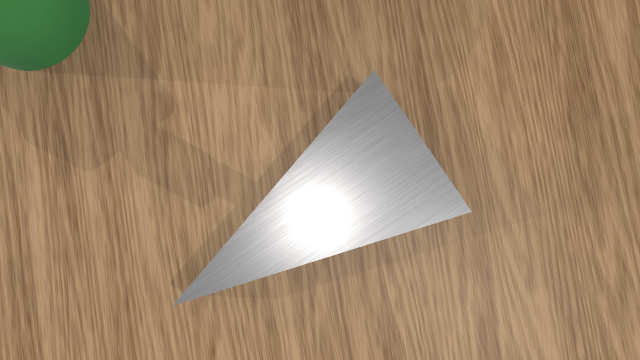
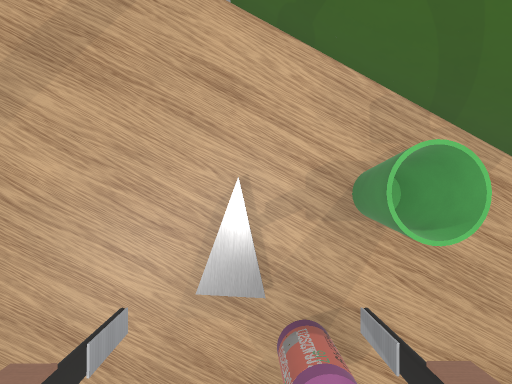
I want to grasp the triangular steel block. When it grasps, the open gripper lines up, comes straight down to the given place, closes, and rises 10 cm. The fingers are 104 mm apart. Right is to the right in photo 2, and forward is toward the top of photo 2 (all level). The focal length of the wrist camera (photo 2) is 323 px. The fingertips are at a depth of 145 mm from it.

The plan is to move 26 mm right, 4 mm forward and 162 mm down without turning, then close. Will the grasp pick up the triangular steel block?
No

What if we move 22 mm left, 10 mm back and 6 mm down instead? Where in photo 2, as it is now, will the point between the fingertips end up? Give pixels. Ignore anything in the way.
[197, 338]

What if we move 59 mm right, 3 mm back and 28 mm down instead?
[355, 304]

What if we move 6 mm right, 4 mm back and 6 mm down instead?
[258, 323]

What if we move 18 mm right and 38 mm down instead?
[278, 294]

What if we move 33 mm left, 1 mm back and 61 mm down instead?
[193, 285]

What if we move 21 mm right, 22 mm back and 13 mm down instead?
[287, 354]

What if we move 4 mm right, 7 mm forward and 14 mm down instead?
[254, 294]

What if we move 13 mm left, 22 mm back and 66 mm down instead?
[226, 314]
